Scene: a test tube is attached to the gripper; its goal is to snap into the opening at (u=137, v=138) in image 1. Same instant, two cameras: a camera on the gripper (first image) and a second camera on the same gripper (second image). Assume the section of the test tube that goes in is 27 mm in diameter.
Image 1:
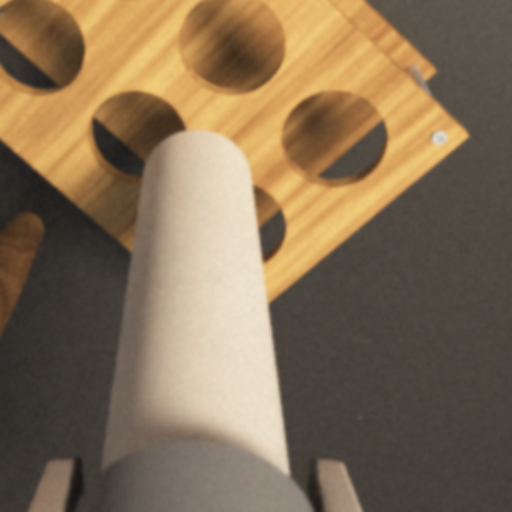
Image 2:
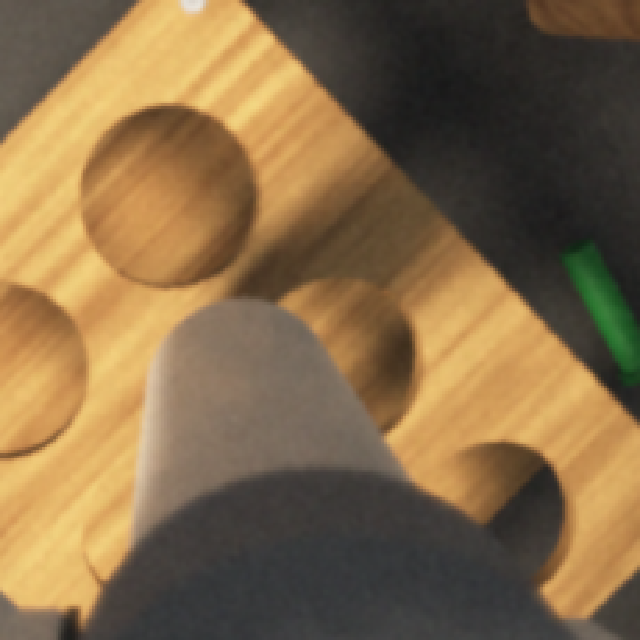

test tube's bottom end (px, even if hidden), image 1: (196, 178)
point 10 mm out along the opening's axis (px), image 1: (131, 152)
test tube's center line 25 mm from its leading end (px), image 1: (196, 225)
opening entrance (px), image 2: (337, 366)
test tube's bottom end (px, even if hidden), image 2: (240, 391)
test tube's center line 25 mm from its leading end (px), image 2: (249, 428)
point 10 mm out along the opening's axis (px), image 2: (351, 377)
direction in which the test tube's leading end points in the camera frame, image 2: [0.00, -0.16, 0.99]
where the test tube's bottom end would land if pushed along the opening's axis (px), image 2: (219, 362)
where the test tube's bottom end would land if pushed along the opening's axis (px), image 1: (205, 142)
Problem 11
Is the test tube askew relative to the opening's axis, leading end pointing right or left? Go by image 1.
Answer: left
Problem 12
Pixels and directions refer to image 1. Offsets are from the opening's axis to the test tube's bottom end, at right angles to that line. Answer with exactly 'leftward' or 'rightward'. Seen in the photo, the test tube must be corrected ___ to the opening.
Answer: leftward
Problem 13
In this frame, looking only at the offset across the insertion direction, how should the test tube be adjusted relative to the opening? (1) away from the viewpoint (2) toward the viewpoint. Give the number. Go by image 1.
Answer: 1
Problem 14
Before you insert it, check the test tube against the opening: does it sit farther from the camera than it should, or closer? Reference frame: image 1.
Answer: Closer
